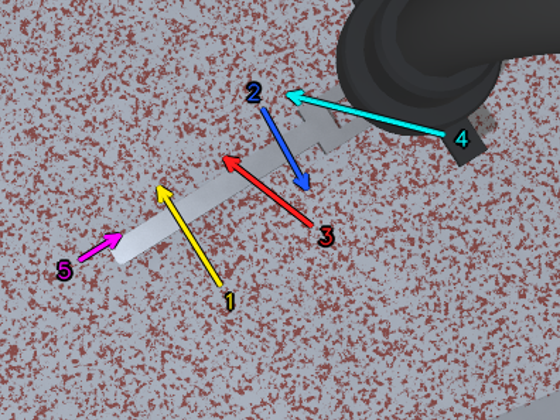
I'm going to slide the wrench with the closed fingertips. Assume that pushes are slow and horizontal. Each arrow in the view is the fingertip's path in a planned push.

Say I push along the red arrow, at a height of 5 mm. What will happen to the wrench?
It slides along with almost no turn.
